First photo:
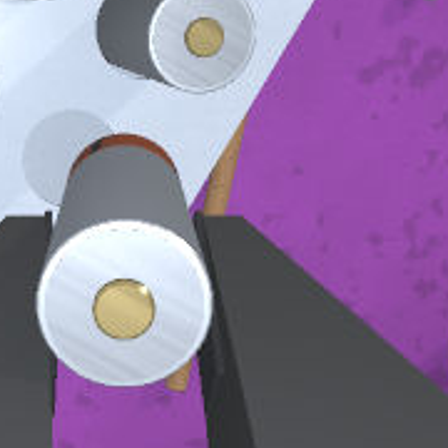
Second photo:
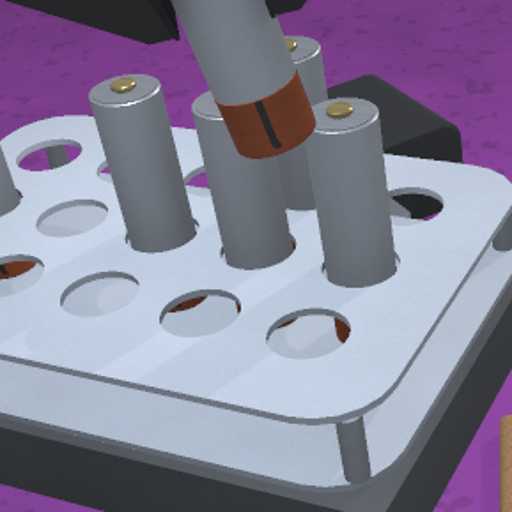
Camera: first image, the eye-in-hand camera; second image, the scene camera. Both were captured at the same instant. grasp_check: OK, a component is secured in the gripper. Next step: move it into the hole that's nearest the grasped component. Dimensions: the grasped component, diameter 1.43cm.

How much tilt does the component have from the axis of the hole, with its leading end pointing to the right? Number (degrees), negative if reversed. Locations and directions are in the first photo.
11
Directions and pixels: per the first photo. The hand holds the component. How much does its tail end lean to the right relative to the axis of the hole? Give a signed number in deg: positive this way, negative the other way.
-11
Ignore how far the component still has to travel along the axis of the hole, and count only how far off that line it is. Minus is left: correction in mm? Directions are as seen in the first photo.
-0.6 mm
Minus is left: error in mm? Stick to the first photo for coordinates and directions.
0.6 mm
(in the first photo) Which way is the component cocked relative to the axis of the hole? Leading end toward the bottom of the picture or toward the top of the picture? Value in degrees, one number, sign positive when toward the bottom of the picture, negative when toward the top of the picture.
0
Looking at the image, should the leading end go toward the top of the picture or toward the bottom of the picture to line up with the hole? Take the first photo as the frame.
Down
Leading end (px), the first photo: (123, 189)
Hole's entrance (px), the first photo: (70, 159)
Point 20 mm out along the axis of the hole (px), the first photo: (91, 180)
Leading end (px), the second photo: (277, 136)
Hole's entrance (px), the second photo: (308, 333)
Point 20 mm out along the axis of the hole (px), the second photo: (292, 243)
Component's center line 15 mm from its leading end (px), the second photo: (243, 55)
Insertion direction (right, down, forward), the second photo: [0.08, 0.75, 0.66]
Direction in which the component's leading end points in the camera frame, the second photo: [0.28, 0.71, 0.65]
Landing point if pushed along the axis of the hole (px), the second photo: (310, 325)
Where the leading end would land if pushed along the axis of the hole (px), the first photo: (74, 144)
